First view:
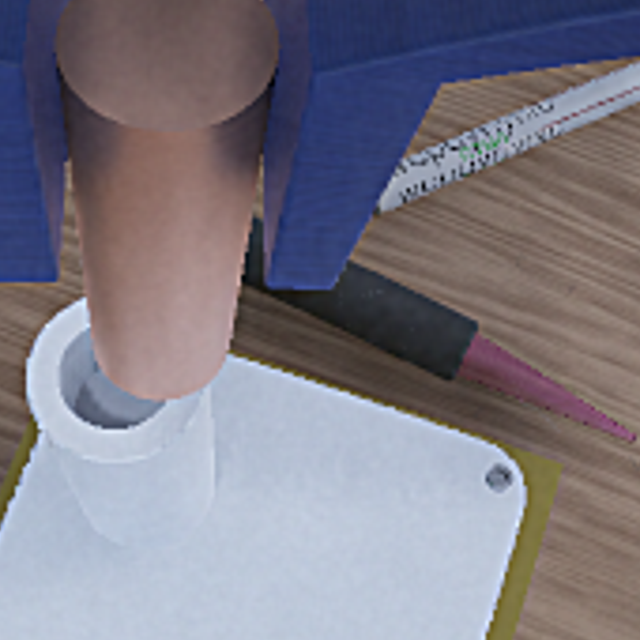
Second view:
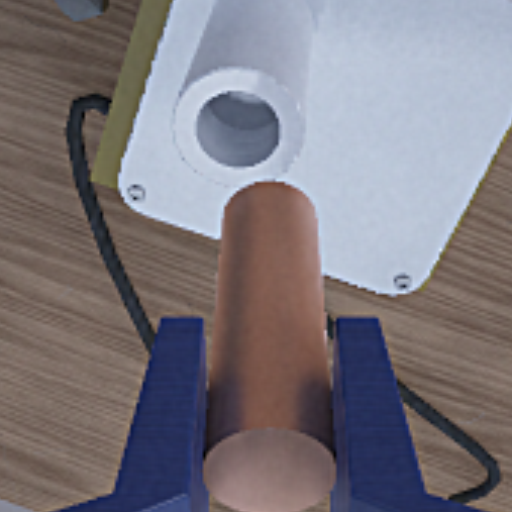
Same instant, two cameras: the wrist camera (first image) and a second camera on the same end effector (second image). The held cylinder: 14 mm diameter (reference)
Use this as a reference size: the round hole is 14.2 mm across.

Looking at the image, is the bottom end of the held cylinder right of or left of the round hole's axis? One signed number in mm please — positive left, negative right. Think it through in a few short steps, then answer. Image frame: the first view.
Tip at (160, 335), round hole at (116, 373)
Gap along the axis ≈ 21.4 mm
Pushed straight in, it lands at (171, 405)
Its miss has a component of 47.7 px right
Scale that way ≈ 8.38 px/mm
Offset = 47.7 / 8.38 = 5.7 mm
Answer: -5.7
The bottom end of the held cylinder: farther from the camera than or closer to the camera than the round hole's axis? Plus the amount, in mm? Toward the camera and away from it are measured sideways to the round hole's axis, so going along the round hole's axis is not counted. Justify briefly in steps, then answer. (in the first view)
The first view: tip at (160, 335), round hole at (116, 373)
The second view: tip at (269, 222), round hole at (237, 130)
Let g be the gap along the axis, d the offset away from the first view's camera, and s the offset to the right in the first view
s ≈ 5.7 mm
In the first view it looks 2.5 mm out along the axis: 0.37 g + 0.93 d - 0.05 s = 2.5
In the second view it looks 12.0 mm out along the axis: 0.46 g - 0.8 d - 0.38 s = 12.0
Solving: g = 21.3 mm, d = -5.5 mm
Answer: 5.5 mm closer
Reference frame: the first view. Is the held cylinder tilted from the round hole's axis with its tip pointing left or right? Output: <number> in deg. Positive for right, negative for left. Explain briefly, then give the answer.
Tip at (160, 335)
30 mm back along its center line: (164, 186)
If it were straight, that would be at (136, 184)
The difference has a component of 26.8 px right
At about 13.04 px/mm, that's 26.8 / 13.04 = 2.1 mm
Its back end leans asin(2.1 / 30) = 4° that way, so its tip points left
Answer: -4
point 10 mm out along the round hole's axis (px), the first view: (107, 342)
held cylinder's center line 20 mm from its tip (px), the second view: (269, 306)
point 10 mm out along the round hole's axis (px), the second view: (231, 159)
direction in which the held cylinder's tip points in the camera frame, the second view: [0.00, -0.52, 0.85]
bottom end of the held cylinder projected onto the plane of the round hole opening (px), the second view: (278, 153)
